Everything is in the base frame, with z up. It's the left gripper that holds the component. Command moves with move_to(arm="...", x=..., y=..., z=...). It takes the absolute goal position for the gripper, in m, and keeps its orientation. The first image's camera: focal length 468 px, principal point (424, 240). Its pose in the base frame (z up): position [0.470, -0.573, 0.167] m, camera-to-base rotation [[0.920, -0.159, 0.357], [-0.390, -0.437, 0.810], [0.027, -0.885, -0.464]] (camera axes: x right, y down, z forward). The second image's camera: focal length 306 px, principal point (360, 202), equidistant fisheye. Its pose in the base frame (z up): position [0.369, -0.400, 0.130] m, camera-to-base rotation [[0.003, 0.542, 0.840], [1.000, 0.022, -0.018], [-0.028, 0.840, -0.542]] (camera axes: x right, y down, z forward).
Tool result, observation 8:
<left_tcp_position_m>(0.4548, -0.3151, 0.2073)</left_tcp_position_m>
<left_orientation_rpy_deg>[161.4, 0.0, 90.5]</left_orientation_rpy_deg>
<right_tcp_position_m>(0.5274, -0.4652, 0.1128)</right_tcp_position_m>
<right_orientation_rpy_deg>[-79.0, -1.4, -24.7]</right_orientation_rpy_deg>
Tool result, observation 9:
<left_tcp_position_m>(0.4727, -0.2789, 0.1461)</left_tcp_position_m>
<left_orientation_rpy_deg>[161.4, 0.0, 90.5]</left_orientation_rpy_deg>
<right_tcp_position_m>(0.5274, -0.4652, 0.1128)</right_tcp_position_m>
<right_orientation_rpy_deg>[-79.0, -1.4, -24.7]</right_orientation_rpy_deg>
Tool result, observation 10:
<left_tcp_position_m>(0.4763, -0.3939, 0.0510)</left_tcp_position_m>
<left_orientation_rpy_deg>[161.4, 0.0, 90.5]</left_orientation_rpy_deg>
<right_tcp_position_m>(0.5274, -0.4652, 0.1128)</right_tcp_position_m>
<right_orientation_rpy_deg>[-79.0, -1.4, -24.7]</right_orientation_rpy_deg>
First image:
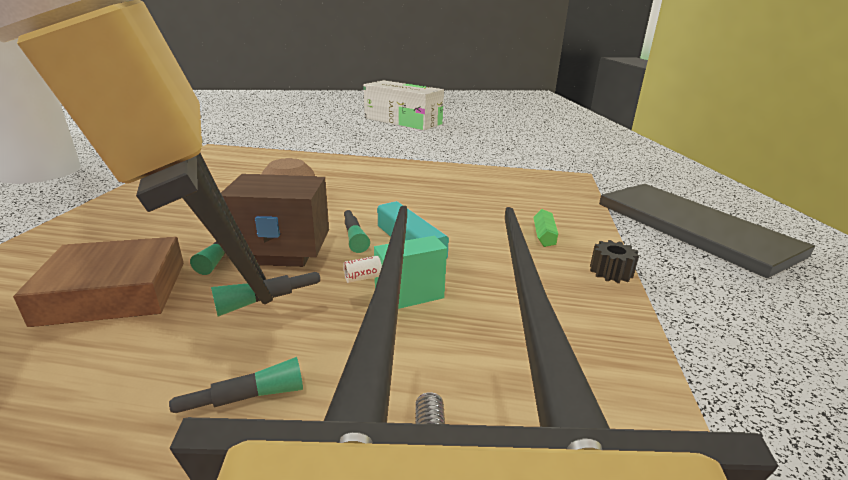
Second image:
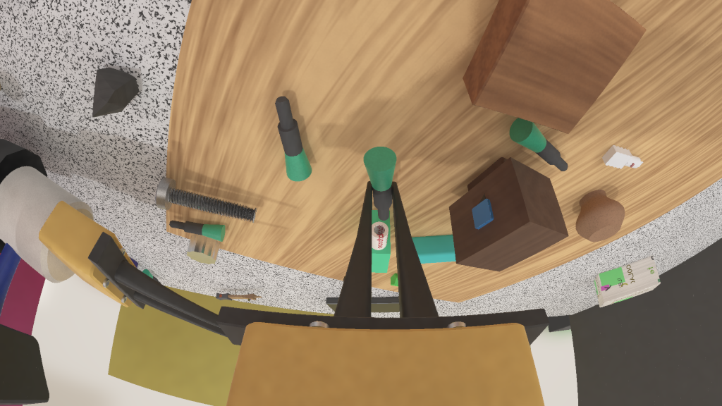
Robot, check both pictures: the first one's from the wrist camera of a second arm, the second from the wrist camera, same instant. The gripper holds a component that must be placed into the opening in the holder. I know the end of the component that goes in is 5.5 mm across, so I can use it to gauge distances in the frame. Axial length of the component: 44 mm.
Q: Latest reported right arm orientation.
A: [-79.0, -1.4, -24.7]

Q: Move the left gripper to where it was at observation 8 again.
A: move_to(arm="left", x=0.4548, y=-0.3151, z=0.2073)
